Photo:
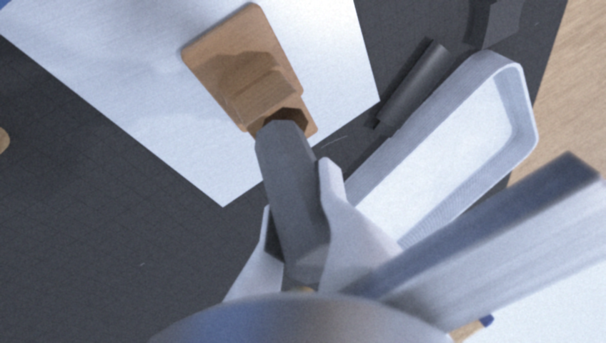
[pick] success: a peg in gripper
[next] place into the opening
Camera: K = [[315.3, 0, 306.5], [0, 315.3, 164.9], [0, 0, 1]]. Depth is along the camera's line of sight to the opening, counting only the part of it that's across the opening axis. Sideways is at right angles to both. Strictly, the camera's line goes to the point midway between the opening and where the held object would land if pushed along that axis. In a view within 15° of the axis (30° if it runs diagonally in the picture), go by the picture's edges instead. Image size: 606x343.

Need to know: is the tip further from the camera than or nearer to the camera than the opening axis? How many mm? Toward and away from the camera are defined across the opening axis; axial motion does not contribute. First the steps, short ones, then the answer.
Tip at [278, 139], opening at [284, 129]
Gap along the axis ≈ 3.1 mm
Pushed straight in, it lands at [276, 135]
Its miss has a component of 0.2 px further from the camera
Scale that way ≈ 1.82 px/mm
Offset = 0.2 / 1.82 = 0.1 mm
Answer: further, 0.1 mm
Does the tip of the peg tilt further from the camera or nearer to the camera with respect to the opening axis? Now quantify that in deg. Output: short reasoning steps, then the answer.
Tip at [278, 139]
50 mm back along its center line: [316, 240]
If it were straight, that would be at [339, 233]
The difference has a component of 4.8 px nearer to the camera
At about 1.61 px/mm, that's 4.8 / 1.61 = 3.0 mm
Its back end leans asin(3.0 / 50) = 3° that way, so its tip points further from the camera
Answer: further, 3°
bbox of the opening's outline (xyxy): [260, 107, 307, 149]
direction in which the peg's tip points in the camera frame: [-0.29, -0.66, 0.69]
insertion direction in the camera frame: [-0.43, -0.63, 0.65]
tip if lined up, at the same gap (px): [287, 133]
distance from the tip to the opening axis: 4.3 mm
